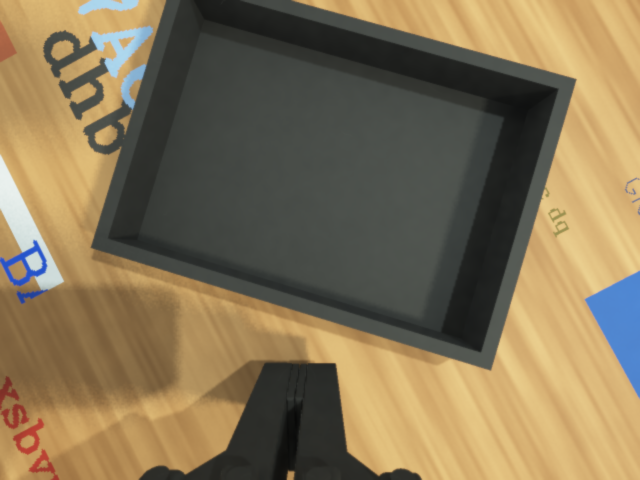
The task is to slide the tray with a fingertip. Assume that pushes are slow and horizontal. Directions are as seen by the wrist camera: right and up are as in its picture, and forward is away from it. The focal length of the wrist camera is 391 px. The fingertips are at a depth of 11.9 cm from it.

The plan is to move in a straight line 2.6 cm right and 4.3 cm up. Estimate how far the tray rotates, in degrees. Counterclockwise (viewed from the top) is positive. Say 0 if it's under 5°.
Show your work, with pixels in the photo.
The push goes from [300, 395] to [386, 253].
In the photo, it goes mostly up.
The center of mass is at [330, 174].
The push's line passes right of the center of mass.
Pushing up, right of the center of mass, turns it counterclockwise.
Answer: 23
